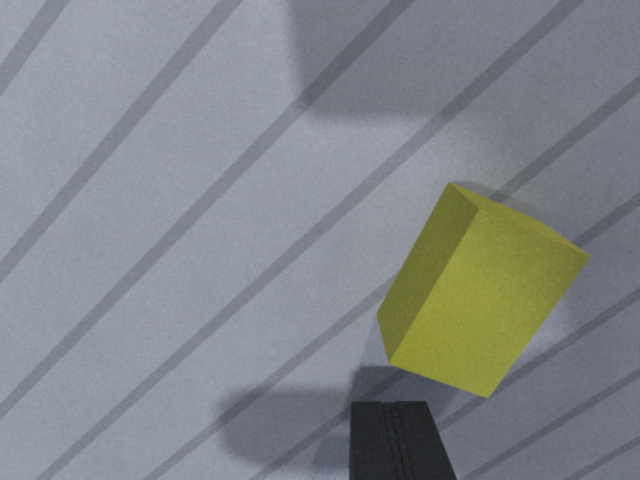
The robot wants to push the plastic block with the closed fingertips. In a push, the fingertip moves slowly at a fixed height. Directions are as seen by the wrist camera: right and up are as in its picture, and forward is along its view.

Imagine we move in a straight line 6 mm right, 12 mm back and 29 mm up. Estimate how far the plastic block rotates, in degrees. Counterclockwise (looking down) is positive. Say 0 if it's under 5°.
-9
